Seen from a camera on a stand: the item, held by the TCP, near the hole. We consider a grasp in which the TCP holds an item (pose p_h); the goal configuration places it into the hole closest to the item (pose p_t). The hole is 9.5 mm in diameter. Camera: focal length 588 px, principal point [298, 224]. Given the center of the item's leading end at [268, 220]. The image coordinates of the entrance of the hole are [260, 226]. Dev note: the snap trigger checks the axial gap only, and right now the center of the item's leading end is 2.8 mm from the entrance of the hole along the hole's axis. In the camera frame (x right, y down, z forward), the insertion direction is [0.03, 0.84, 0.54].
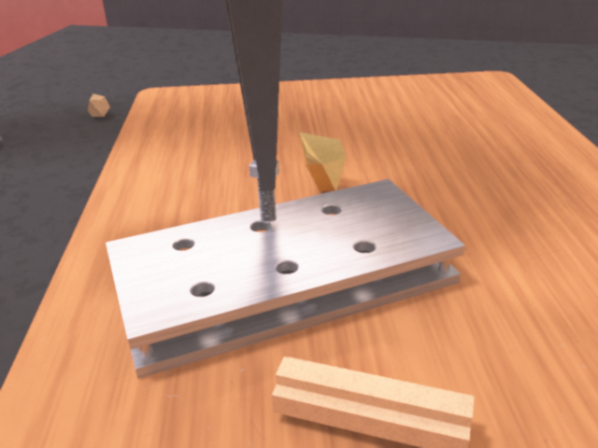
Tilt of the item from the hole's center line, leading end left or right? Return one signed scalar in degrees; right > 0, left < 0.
1
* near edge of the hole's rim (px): [260, 231]
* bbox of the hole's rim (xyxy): [250, 220, 270, 231]
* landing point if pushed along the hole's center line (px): [268, 225]
